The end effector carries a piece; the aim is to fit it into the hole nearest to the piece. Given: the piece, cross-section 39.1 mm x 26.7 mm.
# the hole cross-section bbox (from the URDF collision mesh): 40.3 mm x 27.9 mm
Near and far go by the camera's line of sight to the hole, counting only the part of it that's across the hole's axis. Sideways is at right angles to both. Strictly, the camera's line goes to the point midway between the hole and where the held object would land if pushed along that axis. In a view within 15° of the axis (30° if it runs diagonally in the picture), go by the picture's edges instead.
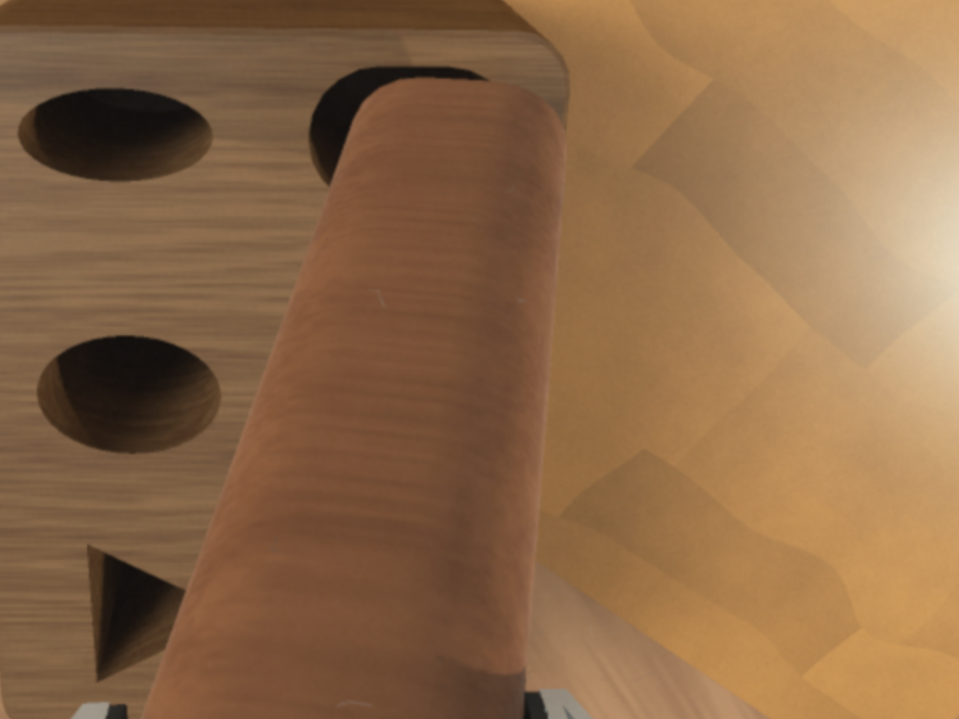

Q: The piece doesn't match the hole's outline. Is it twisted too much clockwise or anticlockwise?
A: anticlockwise
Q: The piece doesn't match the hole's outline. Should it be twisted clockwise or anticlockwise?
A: clockwise
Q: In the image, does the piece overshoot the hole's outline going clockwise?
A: No.
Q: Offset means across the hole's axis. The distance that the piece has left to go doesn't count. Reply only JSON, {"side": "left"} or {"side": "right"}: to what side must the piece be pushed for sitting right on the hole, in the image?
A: {"side": "left"}
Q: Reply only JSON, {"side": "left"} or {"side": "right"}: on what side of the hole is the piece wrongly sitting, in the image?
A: {"side": "right"}
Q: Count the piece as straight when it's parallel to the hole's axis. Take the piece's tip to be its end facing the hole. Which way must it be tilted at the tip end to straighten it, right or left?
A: left
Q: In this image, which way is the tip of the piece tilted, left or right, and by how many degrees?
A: Right, 18 degrees
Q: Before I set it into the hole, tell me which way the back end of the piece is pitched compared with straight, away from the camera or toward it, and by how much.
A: Away from the camera by 10°
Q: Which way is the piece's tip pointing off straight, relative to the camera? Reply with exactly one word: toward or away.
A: toward
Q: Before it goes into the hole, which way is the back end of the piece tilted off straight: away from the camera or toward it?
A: The back end is tilted 10° away from the camera.
